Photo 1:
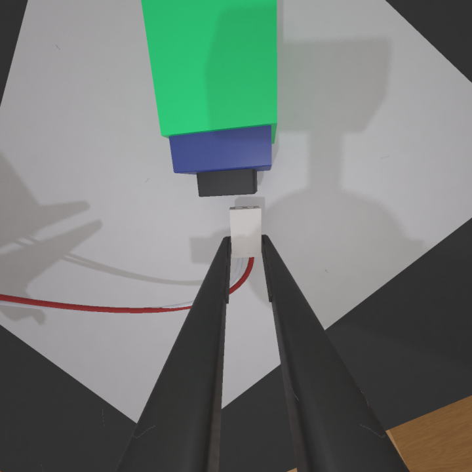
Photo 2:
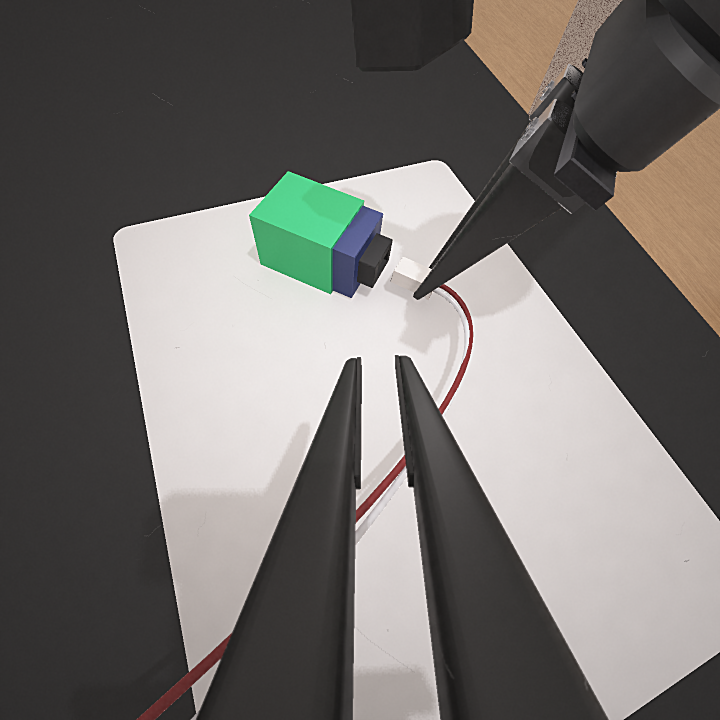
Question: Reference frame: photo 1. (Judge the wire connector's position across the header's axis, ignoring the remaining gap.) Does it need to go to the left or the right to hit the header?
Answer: left
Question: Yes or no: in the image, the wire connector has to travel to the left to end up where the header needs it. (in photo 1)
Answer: Yes
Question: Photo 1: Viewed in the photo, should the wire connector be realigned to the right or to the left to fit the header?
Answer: Left
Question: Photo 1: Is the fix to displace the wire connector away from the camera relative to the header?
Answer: No
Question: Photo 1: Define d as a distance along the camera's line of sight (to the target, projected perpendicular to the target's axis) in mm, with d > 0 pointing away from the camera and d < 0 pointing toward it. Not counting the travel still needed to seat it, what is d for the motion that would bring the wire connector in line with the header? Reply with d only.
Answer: -5.1
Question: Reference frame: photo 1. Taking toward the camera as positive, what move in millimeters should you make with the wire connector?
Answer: 5.1 mm
